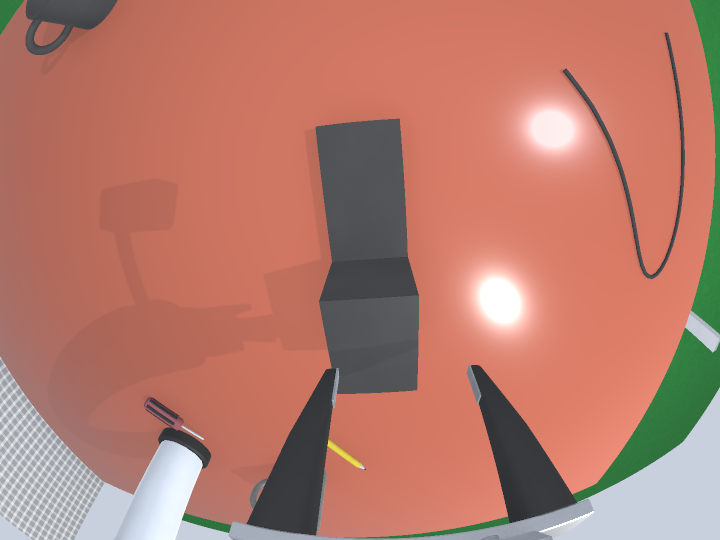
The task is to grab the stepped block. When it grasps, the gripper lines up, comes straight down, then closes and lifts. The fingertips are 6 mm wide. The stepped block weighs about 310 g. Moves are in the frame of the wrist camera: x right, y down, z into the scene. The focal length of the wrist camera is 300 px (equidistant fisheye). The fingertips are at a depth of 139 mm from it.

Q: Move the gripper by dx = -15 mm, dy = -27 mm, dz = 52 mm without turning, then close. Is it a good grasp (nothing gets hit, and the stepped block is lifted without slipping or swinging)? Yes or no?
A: Yes
